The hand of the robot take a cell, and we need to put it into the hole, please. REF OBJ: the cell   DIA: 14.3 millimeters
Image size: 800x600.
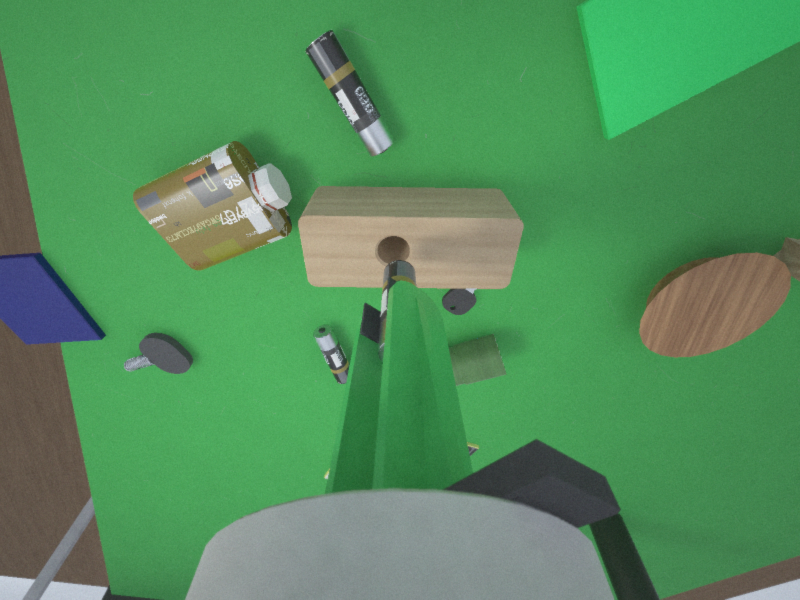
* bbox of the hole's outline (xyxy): [377, 237, 410, 265]
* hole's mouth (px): (393,251)
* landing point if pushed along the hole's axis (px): (399,253)

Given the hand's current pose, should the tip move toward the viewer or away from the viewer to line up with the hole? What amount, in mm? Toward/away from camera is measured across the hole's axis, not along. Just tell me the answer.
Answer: 1 mm toward

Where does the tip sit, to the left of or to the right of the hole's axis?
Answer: right
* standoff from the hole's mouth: 18 mm
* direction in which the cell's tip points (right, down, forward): [0.00, -0.60, 0.80]
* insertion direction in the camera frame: [0.00, -0.60, 0.80]
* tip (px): (399,273)
